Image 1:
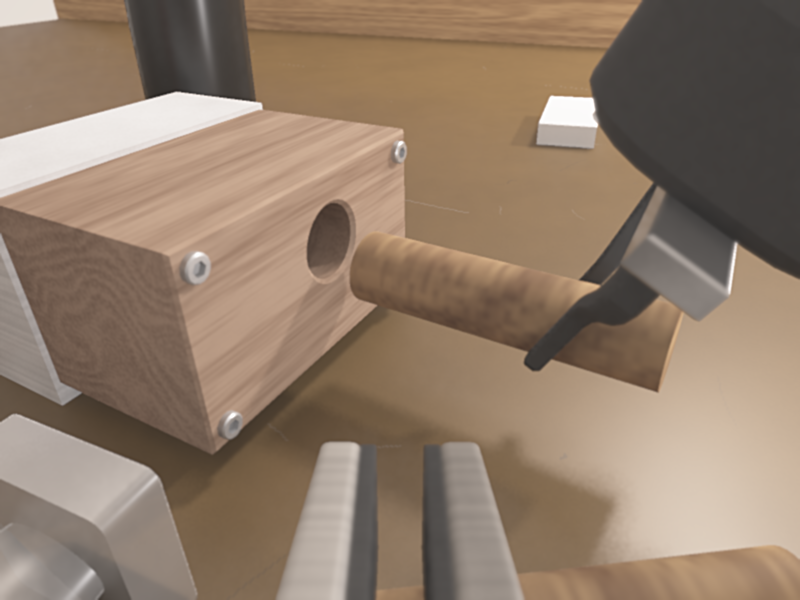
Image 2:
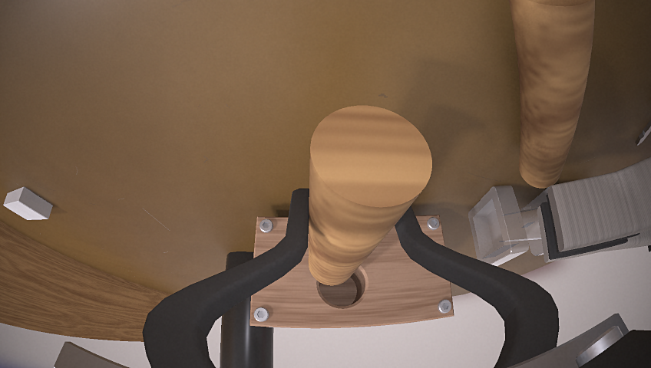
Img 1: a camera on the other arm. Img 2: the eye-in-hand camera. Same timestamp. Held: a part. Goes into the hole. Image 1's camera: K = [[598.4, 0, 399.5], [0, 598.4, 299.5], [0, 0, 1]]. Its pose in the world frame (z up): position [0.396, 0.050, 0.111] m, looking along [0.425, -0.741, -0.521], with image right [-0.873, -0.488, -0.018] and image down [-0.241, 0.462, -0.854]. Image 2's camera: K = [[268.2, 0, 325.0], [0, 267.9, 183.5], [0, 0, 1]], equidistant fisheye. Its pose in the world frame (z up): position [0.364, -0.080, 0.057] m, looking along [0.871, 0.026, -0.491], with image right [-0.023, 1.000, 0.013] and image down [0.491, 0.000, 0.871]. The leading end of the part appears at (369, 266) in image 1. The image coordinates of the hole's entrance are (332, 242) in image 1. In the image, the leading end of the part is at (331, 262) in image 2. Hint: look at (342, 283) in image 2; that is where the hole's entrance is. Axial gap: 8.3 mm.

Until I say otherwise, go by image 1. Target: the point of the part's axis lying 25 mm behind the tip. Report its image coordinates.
(449, 288)

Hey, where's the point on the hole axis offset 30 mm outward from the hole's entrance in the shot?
(431, 266)

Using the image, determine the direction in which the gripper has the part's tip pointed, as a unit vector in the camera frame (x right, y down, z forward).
[-0.85, -0.26, 0.45]

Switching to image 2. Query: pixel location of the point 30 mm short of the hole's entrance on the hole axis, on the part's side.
(349, 270)

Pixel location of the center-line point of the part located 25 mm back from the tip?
(337, 246)

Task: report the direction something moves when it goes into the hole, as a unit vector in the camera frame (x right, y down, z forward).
[-0.02, 0.49, 0.87]

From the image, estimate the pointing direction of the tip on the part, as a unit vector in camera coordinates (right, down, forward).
[-0.06, 0.49, 0.87]

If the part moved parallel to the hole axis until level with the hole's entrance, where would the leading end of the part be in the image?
(330, 266)

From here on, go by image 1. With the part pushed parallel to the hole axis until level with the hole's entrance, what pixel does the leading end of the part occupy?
(345, 259)

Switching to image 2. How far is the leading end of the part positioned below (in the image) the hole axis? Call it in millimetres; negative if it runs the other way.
-7.7

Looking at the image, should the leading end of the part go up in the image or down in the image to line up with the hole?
Down

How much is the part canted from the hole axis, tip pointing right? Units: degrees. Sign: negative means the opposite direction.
-2

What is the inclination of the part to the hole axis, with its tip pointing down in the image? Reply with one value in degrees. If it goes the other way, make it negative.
0

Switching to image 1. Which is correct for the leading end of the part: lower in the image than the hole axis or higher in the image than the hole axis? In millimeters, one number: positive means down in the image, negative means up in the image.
3.9

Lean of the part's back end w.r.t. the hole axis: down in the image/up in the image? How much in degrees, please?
1° down

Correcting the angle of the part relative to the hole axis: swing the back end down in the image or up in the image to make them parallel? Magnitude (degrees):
1° up
